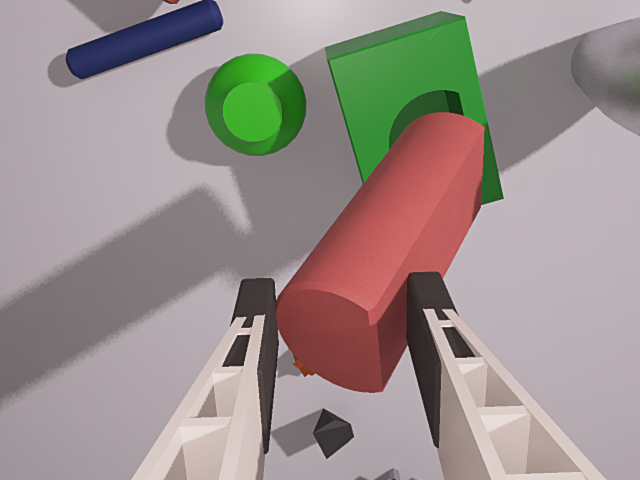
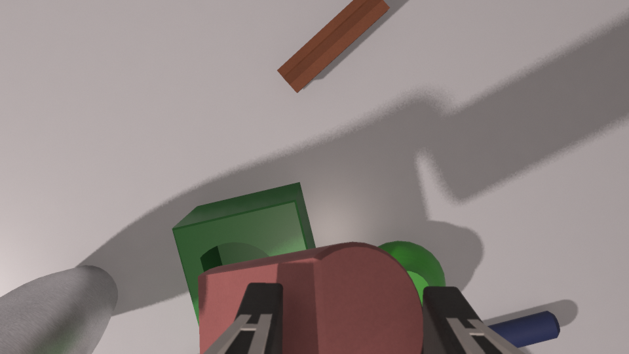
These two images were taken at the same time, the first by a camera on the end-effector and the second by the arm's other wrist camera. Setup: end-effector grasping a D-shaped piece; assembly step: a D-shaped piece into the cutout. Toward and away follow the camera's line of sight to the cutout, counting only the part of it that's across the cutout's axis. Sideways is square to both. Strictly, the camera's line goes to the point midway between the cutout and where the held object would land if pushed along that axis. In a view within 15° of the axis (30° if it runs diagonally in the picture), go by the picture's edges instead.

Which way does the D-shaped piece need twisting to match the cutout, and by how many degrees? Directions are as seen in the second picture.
Counterclockwise, 15°
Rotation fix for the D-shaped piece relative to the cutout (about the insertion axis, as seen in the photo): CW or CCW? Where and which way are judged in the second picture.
CCW
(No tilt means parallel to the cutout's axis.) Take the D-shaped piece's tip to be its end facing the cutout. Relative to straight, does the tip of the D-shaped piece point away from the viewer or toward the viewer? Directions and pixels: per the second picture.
away
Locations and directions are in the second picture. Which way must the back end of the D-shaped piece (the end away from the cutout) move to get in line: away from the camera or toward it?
Away from the camera
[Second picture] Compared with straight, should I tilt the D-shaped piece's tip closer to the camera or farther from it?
Closer to the camera.
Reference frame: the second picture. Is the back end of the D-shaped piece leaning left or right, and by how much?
Right, 19°
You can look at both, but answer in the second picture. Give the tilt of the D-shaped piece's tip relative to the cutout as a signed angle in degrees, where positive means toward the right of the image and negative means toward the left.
-19°
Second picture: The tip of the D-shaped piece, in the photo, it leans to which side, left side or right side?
left
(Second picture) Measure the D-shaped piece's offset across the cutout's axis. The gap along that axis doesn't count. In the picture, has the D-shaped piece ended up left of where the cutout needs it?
No
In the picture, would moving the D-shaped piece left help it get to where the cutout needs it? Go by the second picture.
Yes
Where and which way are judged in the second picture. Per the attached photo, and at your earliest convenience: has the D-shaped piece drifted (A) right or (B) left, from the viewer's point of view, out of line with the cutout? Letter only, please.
A
